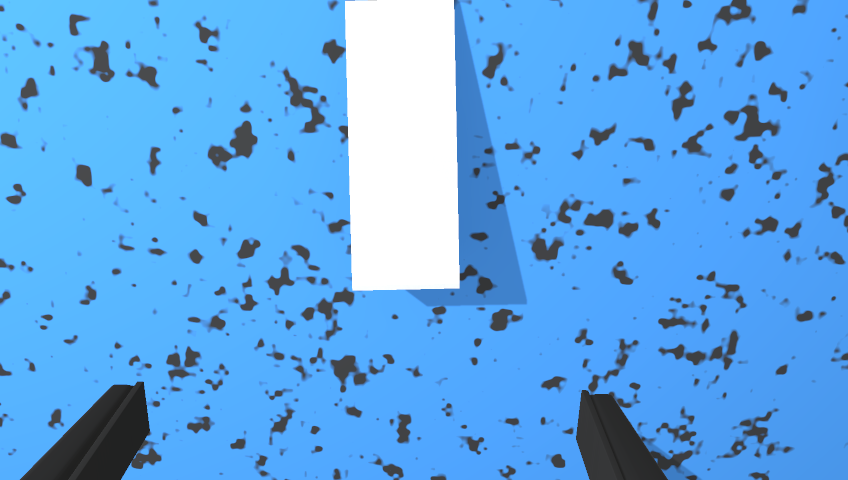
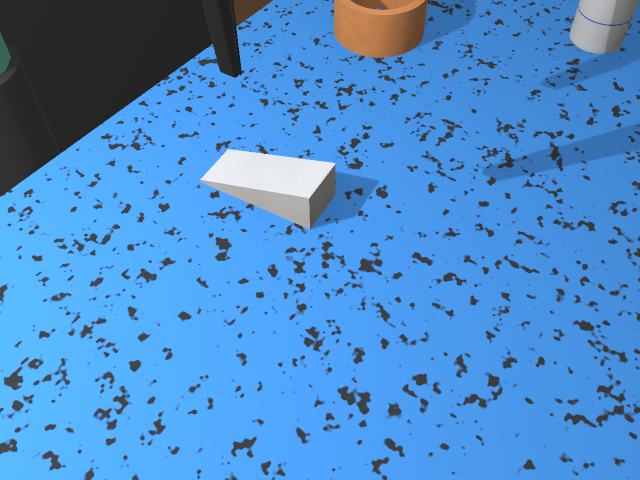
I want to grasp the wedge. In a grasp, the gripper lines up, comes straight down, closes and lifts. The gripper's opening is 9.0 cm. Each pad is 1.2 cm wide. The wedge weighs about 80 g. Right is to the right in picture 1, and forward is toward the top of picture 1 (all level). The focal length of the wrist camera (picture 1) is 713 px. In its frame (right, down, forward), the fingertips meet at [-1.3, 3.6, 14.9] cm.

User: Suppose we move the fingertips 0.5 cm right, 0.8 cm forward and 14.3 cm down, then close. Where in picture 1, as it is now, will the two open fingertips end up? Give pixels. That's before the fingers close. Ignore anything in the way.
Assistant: [288, 182] and [517, 188]

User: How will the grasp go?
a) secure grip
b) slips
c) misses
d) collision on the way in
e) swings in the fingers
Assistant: a

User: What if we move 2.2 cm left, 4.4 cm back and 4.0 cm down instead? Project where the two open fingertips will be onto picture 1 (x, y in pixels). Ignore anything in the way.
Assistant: [143, 460] and [461, 466]

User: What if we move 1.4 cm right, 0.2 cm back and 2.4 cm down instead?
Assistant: [242, 359] and [615, 366]
